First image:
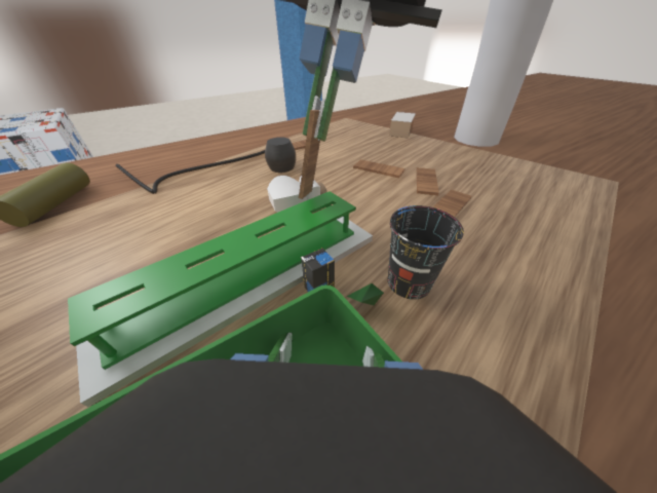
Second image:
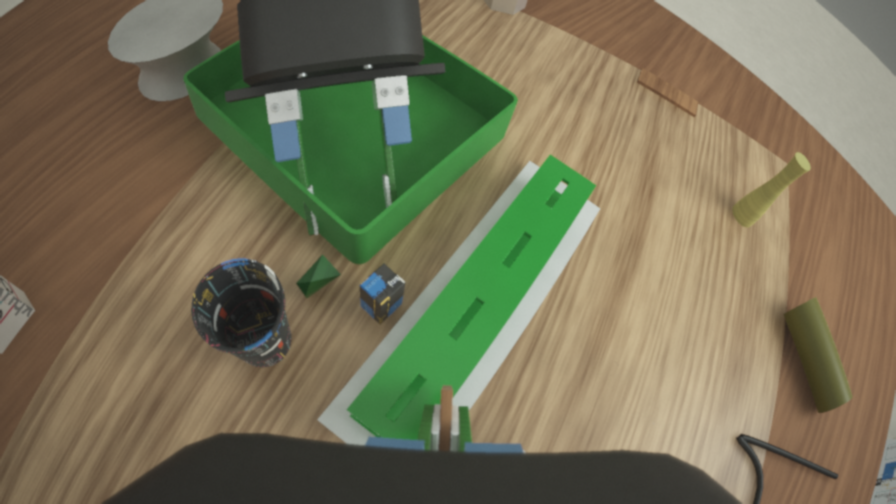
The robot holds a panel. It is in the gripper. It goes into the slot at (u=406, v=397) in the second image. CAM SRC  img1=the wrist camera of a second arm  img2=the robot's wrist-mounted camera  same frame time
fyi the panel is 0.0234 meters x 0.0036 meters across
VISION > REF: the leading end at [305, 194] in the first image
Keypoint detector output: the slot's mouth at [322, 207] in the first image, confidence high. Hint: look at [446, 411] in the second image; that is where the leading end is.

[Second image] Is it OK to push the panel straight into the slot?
No. Tilt the panel's rear end 8.4 degrees to the right and 11.9 degrees toward the top of the picture, pivoting on its leading end. Roll it 33.5 degrees clockwise, as seen from its rear end. Shift the panel 17.2 mm to the left and 6.7 mm toward the top of the picture. Then slide it straight in.
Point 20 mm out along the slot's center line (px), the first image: [322, 184]
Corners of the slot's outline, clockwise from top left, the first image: [309, 211], [332, 200], [336, 203], [312, 213]
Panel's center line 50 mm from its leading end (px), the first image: [314, 131]
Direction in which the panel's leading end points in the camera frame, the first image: [-0.19, 0.83, 0.52]
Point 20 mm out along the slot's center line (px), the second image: [409, 390]
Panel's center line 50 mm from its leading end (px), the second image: [445, 423]
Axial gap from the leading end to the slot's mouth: 5.3 mm
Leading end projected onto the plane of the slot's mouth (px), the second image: [444, 413]
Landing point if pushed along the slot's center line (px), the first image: [305, 200]
